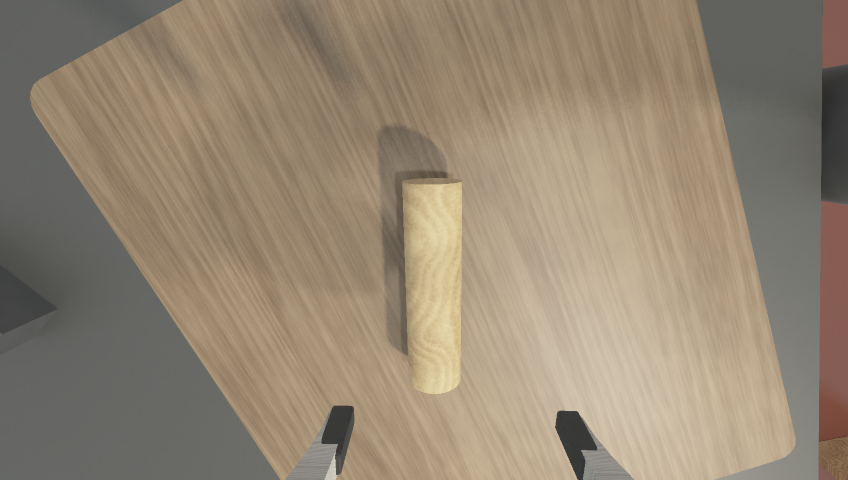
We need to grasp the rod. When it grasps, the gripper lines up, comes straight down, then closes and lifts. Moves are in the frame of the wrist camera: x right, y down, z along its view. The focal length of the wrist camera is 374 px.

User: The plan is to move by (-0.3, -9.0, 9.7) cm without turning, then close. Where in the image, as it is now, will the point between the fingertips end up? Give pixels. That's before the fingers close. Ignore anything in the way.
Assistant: (436, 187)

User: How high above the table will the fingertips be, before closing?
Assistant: 1.0 cm

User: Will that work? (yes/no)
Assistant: yes
